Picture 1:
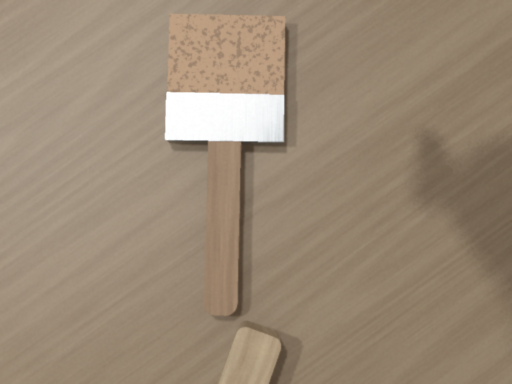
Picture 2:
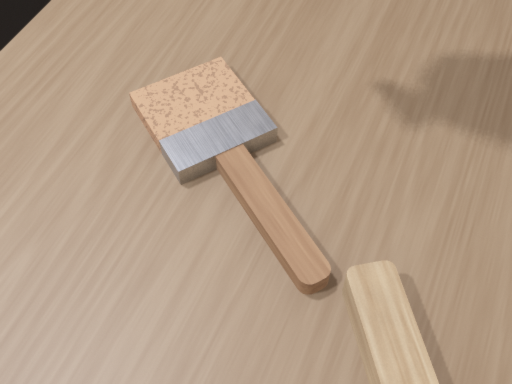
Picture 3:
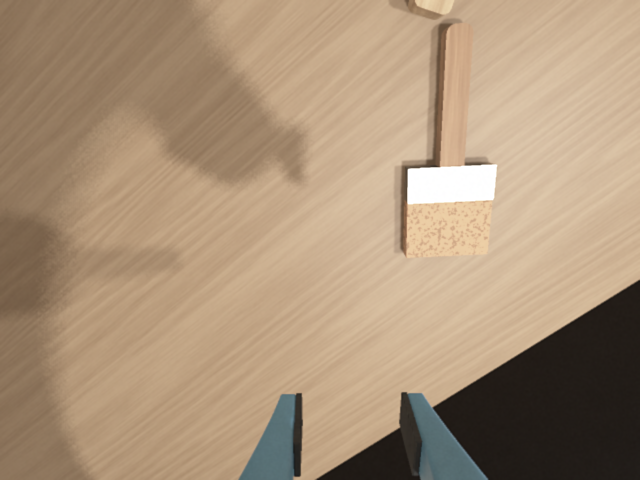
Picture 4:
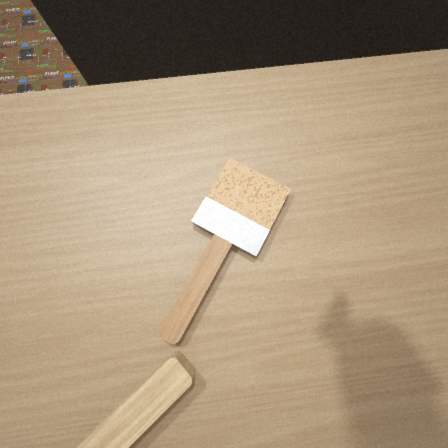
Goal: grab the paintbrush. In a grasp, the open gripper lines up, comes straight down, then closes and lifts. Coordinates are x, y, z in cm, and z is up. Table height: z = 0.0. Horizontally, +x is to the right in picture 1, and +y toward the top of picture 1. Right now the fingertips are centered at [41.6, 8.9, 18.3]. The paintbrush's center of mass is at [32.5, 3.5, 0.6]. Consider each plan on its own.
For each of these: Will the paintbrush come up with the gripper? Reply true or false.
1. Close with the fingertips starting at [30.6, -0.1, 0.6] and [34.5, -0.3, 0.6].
true
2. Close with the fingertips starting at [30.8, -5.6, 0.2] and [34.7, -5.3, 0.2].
true
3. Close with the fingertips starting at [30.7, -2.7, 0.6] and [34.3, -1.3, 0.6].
true
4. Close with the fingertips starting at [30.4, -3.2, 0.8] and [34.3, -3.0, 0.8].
true
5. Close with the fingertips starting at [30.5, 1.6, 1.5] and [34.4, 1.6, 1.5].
false
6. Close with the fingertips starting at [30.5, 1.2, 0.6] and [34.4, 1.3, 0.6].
true
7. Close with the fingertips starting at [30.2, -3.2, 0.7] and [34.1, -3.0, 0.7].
true
